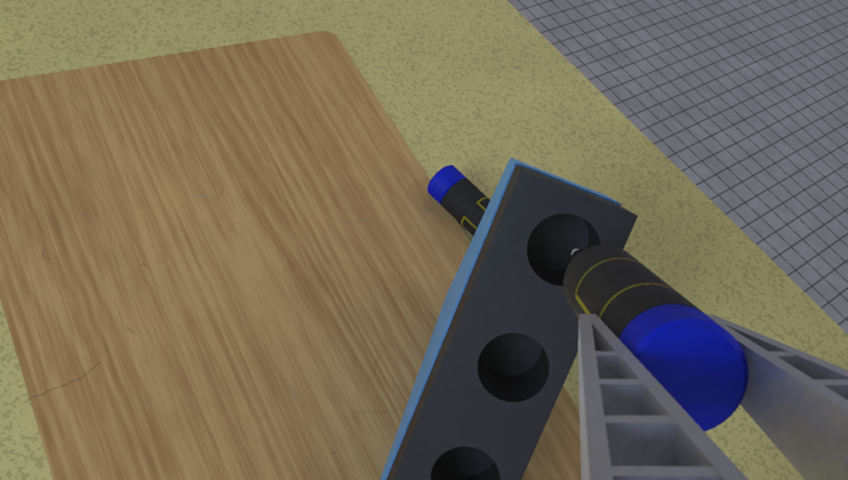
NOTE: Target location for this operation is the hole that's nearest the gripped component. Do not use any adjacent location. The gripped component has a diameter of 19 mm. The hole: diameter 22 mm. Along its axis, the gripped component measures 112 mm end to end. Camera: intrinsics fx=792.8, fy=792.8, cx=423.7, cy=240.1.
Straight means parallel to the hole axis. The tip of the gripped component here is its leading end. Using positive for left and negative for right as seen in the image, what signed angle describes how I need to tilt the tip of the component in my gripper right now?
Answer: -2.1°
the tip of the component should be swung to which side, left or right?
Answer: right
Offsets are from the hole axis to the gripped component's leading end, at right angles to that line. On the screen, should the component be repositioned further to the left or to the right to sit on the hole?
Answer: It should be repositioned further to the left.
